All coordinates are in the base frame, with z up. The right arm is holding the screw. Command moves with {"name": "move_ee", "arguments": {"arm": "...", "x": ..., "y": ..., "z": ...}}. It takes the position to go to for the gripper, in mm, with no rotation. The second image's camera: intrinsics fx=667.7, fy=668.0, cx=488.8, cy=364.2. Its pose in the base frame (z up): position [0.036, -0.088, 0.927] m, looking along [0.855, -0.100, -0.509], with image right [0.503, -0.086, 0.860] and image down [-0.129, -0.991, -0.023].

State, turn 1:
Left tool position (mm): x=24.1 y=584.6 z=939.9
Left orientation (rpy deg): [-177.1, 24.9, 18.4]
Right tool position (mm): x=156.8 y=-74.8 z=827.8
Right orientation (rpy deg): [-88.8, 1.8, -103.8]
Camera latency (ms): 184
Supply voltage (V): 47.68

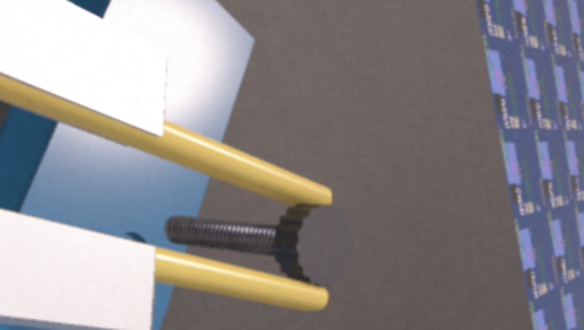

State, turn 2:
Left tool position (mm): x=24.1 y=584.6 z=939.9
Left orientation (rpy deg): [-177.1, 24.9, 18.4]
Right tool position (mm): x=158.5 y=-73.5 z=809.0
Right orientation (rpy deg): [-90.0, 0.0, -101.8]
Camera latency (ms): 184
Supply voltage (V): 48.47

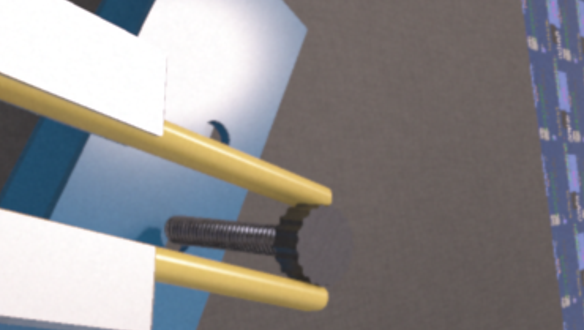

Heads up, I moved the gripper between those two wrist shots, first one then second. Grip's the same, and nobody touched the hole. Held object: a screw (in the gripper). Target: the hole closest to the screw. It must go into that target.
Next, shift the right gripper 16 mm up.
{"name": "move_ee", "arguments": {"arm": "right", "x": 158.5, "y": -73.5, "z": 825.0}}
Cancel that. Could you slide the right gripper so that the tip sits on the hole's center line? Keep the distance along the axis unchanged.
{"name": "move_ee", "arguments": {"arm": "right", "x": 161.2, "y": -75.1, "z": 809.0}}
